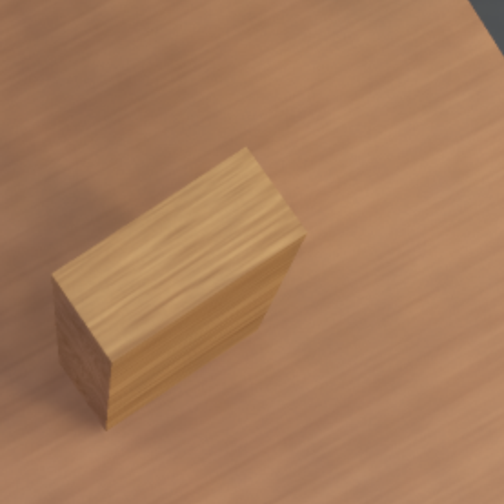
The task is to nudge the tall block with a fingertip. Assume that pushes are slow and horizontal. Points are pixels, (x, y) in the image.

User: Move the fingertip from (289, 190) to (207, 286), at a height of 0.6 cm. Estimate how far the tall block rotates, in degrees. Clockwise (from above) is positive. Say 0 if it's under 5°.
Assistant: 0
